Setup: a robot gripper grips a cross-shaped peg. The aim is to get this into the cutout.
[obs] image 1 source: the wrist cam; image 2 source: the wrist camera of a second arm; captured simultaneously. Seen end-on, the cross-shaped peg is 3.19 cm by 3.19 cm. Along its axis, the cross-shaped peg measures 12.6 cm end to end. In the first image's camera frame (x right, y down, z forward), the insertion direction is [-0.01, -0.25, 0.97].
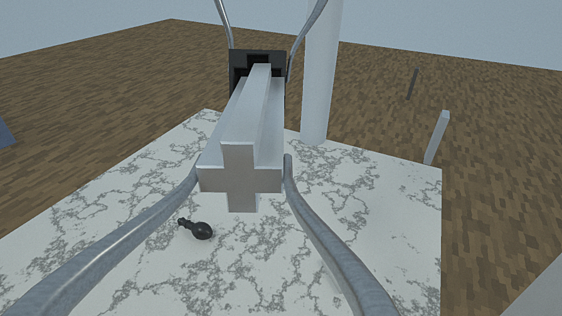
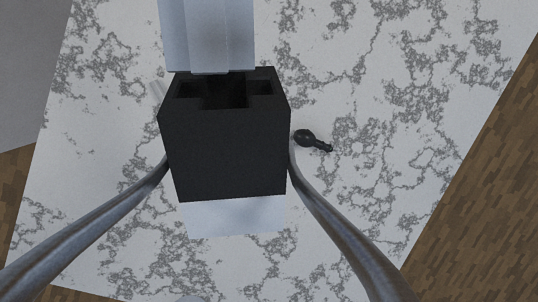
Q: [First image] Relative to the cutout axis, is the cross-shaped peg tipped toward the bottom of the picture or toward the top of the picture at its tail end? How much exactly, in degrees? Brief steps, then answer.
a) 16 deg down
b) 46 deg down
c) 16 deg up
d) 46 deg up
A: Leading end at (263,84)
50 mm back along its center line: (257,108)
If it were straight, that would be at (258,85)
The difference has a component of 23.0 px toward the bottom of the picture
At about 1.72 px/mm, that's 23.0 / 1.72 = 13.4 mm
Its tail end leans asin(13.4 / 50) = 16° that way, so its leading end points toward the top of the picture
Final answer: a
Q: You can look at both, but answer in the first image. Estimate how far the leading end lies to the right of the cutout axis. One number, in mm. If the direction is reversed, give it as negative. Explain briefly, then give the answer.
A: Leading end at (263,84), cutout at (257,79)
Gap along the axis ≈ 5.0 mm
Pushed straight in, it lands at (263,84)
Its miss has a component of 6.0 px to the right
Scale that way ≈ 1.3 px/mm
Offset = 6.0 / 1.3 = 4.6 mm
Final answer: +4.6
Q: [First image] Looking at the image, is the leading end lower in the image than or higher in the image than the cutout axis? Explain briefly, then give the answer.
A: Leading end at (263,84), cutout at (257,79)
Gap along the axis ≈ 5.0 mm
Pushed straight in, it lands at (263,84)
Its miss has a component of 5.2 px toward the bottom of the picture
Scale that way ≈ 1.34 px/mm
Offset = 5.2 / 1.34 = 3.9 mm
Final answer: Lower
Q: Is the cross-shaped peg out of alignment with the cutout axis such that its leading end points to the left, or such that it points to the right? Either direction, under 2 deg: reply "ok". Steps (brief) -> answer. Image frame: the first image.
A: Leading end at (263,84)
50 mm back along its center line: (257,108)
If it were straight, that would be at (258,85)
The difference has a component of 1.7 px to the left
At about 1.69 px/mm, that's 1.7 / 1.69 = 1.0 mm
Its tail end leans asin(1.0 / 50) = 1° that way, so its leading end points to the right
Final answer: ok
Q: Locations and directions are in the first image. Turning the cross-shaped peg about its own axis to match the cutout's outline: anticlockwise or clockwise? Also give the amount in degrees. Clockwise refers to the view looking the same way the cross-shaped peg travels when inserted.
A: Clockwise, 1 deg
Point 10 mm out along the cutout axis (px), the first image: (256,79)
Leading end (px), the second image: (212,70)
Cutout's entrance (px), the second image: (226,86)
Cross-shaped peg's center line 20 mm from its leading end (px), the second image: (208,13)
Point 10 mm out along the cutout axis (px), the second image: (223,60)
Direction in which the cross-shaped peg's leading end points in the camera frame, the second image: [0.01, 0.94, 0.35]
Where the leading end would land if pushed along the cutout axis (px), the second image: (214,83)
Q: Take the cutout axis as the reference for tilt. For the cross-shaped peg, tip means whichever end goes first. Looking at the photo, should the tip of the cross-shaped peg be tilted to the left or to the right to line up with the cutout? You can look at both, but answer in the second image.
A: To the right.
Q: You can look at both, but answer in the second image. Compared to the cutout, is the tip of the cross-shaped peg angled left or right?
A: Left.
